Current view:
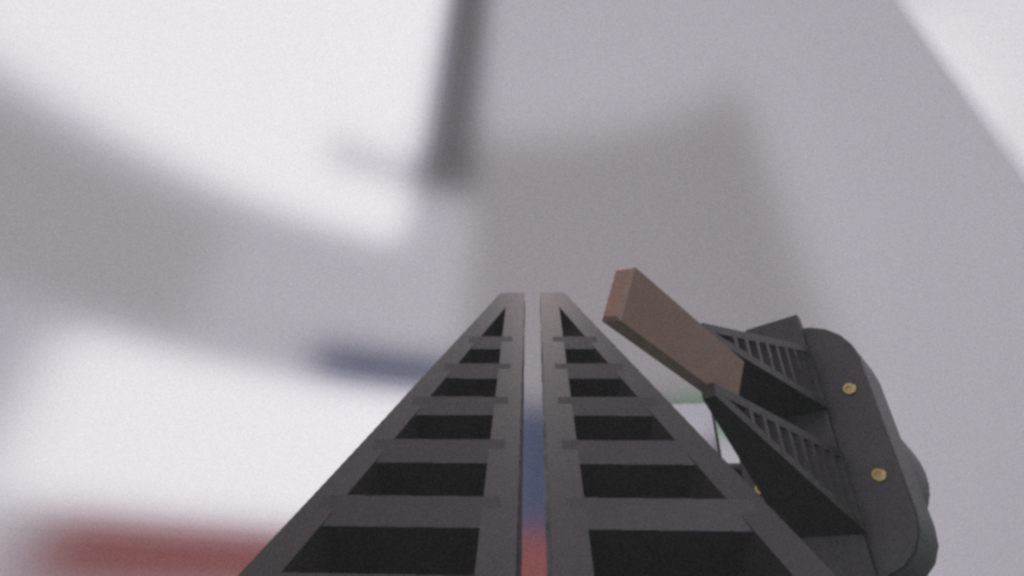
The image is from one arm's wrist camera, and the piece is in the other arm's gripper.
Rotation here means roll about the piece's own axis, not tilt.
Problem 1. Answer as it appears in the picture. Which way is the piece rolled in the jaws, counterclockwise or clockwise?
Clockwise
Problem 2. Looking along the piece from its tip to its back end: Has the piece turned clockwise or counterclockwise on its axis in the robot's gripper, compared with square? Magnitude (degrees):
Clockwise, 20°
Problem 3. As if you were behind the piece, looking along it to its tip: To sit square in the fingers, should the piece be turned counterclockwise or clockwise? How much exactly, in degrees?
Clockwise, 20°
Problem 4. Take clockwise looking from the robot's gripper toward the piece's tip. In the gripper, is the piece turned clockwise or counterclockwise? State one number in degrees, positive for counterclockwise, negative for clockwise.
20
